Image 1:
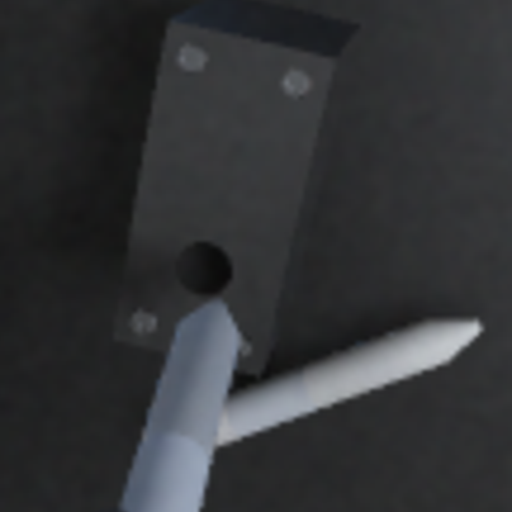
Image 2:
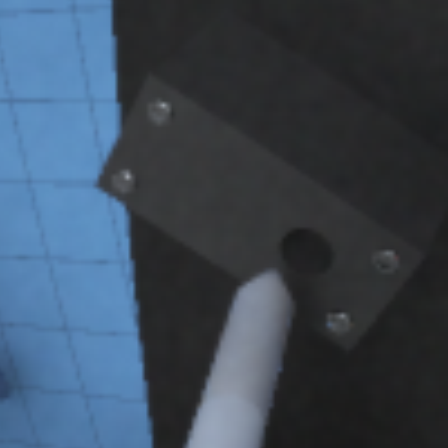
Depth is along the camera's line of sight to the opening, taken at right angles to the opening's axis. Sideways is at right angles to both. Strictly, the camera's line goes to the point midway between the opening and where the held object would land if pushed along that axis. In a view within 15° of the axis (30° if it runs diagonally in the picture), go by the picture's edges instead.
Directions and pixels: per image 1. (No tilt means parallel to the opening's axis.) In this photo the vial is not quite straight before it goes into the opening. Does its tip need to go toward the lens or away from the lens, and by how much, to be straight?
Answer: Away from the lens, 7°
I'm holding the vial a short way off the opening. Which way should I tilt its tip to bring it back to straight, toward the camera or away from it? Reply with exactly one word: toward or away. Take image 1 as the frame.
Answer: away
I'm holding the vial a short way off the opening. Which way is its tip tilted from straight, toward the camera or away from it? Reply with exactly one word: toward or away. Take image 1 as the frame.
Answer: toward
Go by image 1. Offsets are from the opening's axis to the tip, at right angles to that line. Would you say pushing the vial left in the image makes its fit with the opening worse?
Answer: No
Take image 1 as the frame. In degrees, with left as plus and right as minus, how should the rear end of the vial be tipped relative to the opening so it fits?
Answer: +7°
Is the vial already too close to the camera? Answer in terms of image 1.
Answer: Yes
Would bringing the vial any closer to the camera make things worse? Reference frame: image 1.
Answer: Yes
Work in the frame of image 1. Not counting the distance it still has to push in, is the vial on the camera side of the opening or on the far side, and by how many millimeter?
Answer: On the camera side, 5.3 mm.
